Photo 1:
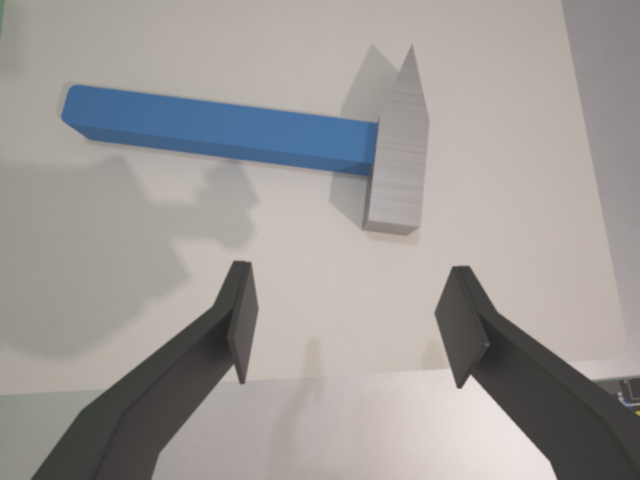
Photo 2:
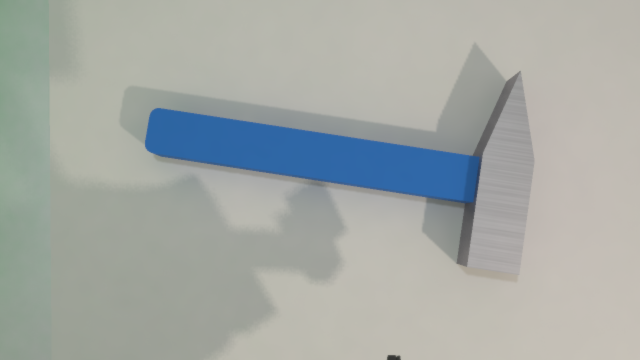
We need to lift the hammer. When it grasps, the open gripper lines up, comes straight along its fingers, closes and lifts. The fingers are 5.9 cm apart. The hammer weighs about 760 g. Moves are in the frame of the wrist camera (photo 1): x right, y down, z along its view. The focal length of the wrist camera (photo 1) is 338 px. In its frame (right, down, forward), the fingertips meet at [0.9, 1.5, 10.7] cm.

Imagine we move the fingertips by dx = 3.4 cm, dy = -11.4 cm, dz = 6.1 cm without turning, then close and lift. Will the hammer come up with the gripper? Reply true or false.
false

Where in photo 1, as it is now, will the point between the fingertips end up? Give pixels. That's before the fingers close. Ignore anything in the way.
[407, 41]

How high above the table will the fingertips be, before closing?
7.3 cm

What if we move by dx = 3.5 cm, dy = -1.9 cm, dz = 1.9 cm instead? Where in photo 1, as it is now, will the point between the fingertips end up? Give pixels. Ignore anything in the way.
[438, 229]

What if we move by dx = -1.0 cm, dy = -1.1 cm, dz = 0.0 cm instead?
[317, 253]

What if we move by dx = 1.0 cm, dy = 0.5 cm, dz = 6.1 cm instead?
[357, 280]

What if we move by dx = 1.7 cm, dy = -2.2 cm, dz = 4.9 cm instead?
[377, 225]

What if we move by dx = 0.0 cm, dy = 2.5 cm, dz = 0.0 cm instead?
[349, 368]

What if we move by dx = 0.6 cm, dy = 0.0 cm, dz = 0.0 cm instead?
[368, 288]

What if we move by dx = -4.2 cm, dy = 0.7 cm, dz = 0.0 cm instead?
[215, 311]

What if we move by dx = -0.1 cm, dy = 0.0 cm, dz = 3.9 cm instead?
[338, 275]
